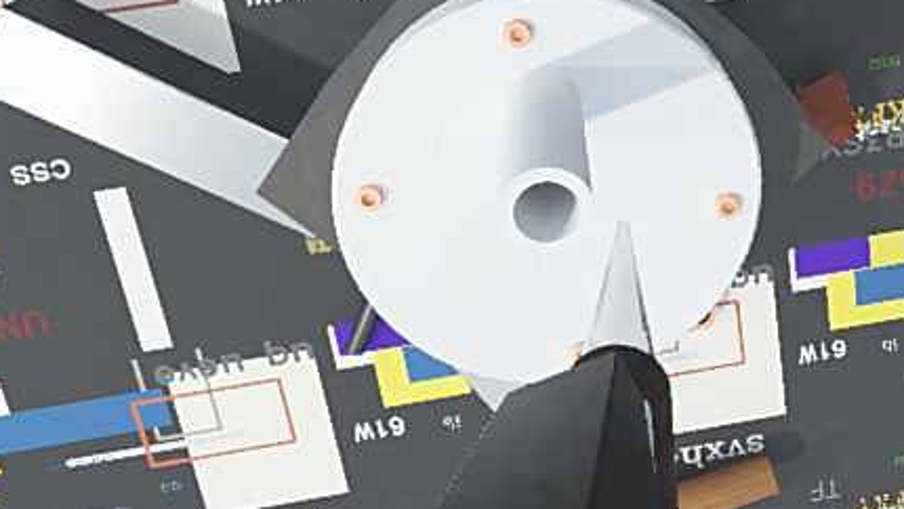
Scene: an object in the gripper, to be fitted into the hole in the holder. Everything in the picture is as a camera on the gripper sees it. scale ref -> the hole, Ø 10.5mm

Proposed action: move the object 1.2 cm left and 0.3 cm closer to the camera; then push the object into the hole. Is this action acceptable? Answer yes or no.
No. Tilt the object's back end 5 degrees right and 4 degrees farther from the camera, pivoting on its tip. Then make that move, and slide it straight in.

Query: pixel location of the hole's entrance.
(546, 212)

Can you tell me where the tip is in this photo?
(623, 225)

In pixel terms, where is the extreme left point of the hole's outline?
(512, 216)

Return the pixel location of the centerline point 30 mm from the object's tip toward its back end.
(619, 321)

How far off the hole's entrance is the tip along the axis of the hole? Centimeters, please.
0.1 cm

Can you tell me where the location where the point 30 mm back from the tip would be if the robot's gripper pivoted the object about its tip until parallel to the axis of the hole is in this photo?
(643, 335)

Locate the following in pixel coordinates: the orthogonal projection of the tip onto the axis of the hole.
(546, 216)

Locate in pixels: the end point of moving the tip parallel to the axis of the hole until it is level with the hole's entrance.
(622, 221)
